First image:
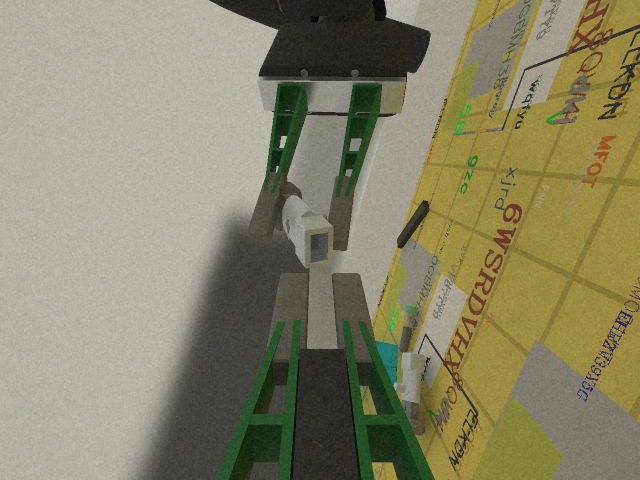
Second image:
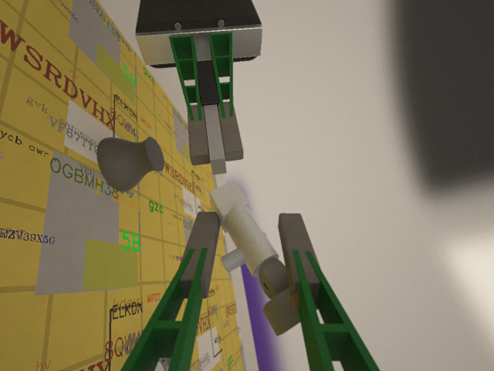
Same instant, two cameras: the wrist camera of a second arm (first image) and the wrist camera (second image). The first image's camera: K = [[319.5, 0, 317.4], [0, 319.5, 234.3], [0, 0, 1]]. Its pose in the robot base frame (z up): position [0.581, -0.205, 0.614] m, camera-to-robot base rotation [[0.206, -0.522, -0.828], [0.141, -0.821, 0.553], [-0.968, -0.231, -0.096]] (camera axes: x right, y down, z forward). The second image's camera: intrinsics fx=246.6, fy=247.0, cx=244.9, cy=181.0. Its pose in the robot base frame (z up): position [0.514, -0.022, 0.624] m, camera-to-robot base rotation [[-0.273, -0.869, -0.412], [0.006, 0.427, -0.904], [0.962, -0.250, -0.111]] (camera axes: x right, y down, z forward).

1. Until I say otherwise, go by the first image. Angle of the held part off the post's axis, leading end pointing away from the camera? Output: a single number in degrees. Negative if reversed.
1
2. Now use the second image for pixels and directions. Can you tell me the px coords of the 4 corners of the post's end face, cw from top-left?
(210, 160), (225, 158), (226, 173), (212, 175)
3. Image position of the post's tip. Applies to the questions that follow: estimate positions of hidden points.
(218, 166)
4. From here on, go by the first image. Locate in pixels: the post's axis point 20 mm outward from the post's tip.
(319, 255)
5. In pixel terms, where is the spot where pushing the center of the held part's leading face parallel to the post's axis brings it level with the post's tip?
(319, 272)
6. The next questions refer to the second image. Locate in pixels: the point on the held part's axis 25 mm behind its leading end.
(248, 237)
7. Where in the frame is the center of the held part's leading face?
(222, 196)
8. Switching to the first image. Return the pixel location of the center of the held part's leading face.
(319, 247)
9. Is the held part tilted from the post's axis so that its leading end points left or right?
Right
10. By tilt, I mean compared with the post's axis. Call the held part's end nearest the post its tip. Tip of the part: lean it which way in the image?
Left
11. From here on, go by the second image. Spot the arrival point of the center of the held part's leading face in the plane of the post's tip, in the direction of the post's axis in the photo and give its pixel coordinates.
(218, 163)
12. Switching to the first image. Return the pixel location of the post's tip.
(320, 279)
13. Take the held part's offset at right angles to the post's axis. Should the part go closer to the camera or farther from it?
Farther
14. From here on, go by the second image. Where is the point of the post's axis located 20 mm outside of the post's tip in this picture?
(222, 197)
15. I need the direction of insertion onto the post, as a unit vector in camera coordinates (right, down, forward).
[-0.17, -0.82, 0.55]
